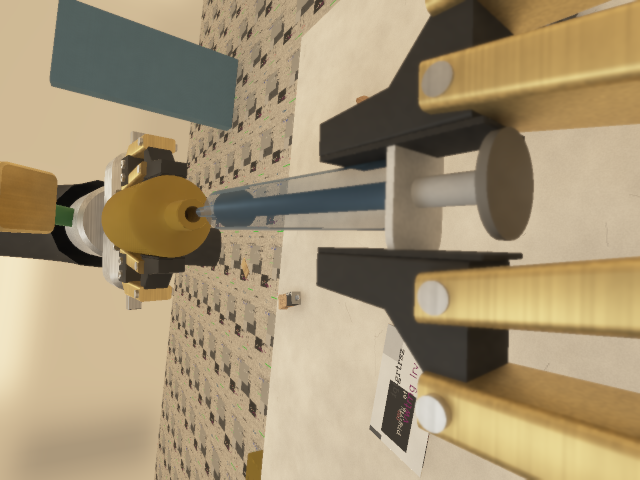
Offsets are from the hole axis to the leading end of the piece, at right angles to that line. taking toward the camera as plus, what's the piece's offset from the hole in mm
+7.3 mm

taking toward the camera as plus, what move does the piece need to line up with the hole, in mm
-7.3 mm
